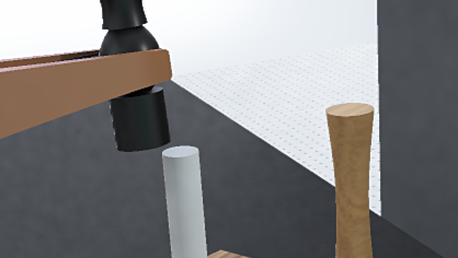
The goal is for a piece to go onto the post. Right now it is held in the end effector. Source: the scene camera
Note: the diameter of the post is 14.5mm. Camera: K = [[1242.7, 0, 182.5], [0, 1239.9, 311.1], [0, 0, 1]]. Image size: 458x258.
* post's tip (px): (180, 151)
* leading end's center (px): (143, 145)
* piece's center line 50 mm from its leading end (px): (122, 12)
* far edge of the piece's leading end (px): (143, 140)
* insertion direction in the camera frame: [0.08, 0.91, 0.41]
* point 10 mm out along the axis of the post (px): (178, 126)
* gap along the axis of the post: 7.9 mm
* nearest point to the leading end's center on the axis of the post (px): (178, 132)
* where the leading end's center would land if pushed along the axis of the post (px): (145, 165)
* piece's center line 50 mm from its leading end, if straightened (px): (130, 13)
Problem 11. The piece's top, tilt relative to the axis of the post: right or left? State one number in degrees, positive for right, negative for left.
-3
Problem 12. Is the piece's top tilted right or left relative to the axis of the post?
left
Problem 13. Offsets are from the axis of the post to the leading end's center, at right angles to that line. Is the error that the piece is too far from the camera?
No
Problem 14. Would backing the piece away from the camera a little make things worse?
No
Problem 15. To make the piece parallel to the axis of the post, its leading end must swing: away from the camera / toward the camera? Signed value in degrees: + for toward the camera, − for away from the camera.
-6
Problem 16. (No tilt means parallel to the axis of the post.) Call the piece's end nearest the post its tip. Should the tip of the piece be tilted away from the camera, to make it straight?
Yes
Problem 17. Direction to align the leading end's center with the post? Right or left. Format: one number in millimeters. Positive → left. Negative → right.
-13.8
